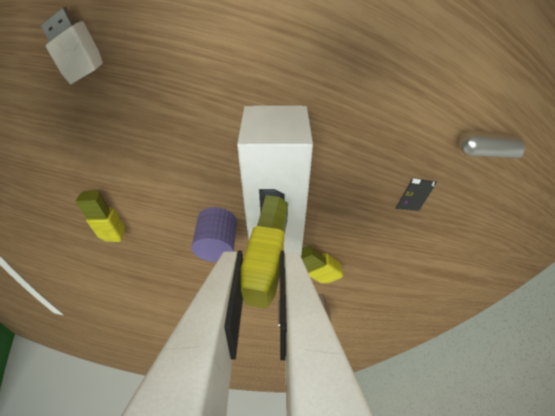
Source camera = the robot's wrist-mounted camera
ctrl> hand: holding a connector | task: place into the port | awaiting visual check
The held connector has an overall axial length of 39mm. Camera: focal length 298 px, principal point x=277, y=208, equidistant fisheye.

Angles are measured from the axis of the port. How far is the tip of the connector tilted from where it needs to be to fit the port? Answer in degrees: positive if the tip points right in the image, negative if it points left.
+11°
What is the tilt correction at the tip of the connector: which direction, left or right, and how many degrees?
Left, 11°
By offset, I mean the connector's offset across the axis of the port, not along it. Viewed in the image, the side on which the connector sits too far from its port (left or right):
Right
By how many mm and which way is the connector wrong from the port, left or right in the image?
2 mm right
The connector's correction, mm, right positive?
-2 mm
